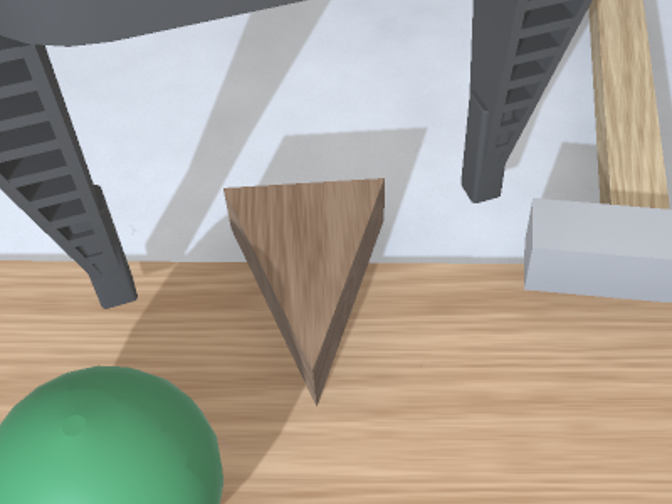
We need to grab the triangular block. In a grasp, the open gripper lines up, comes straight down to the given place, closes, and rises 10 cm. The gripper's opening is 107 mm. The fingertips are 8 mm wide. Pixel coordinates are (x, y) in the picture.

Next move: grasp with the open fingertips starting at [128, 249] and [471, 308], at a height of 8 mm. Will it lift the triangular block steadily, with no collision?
Yes
